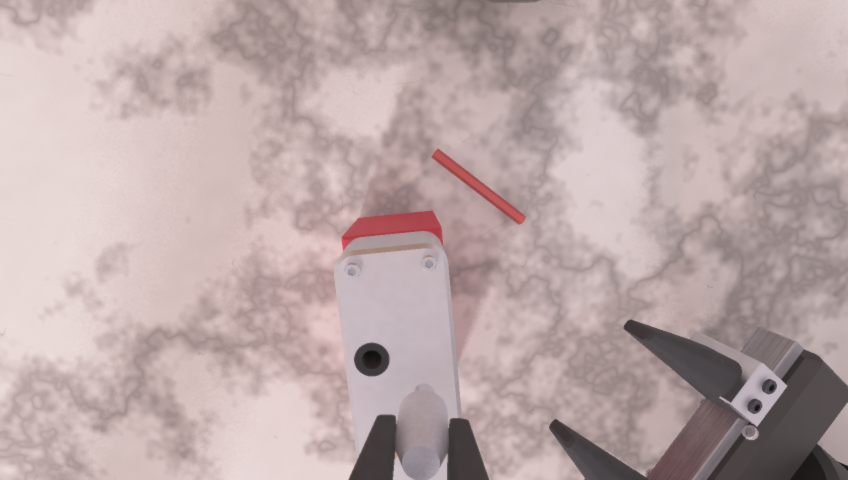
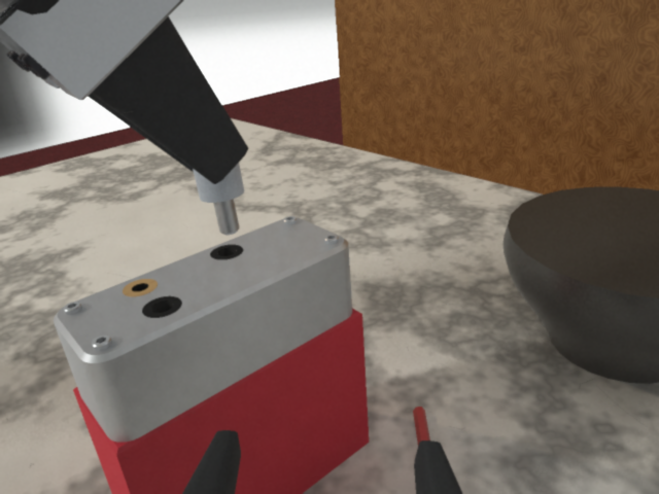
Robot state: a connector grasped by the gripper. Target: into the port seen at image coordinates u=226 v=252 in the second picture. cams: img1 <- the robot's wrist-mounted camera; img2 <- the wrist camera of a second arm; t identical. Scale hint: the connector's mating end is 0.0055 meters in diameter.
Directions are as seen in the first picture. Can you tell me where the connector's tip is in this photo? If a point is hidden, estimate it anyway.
(424, 391)

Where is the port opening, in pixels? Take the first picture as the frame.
(371, 359)

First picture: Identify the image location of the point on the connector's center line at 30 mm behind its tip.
(421, 459)

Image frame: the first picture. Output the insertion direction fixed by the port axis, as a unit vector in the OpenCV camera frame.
[-0.03, -0.15, 0.99]

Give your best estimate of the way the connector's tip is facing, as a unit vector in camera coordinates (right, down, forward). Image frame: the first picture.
[0.02, -0.17, 0.99]

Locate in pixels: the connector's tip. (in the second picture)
(230, 232)

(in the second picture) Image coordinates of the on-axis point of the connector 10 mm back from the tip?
(222, 197)

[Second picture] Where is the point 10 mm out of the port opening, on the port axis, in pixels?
(221, 222)

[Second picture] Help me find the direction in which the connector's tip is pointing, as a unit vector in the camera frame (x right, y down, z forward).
[0.12, 0.90, 0.42]

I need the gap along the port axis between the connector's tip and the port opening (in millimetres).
13.3 mm

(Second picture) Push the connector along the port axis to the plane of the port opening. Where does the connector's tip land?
(237, 273)

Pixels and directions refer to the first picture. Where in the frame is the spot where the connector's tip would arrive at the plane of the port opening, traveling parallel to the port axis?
(422, 371)

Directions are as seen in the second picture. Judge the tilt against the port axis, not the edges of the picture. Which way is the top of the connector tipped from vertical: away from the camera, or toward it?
away

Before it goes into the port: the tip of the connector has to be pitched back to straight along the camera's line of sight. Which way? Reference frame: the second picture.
Away from the lens

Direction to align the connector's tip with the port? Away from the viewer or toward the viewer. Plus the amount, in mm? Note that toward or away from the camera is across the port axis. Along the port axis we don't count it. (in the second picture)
Away, 14.9 mm

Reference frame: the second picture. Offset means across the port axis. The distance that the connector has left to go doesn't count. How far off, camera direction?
14.9 mm too close to the camera.

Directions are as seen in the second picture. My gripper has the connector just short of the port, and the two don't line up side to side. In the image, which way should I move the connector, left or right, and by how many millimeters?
Left, 1.9 mm

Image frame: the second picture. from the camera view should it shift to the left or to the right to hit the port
to the left

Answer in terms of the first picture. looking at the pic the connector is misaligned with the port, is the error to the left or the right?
to the right
